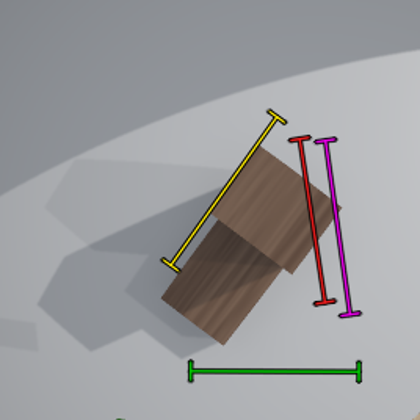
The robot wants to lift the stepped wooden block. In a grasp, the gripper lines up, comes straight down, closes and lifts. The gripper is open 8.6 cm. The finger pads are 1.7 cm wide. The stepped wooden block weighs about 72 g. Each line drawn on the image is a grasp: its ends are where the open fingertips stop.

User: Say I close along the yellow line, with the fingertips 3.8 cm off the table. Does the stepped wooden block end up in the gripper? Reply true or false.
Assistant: true
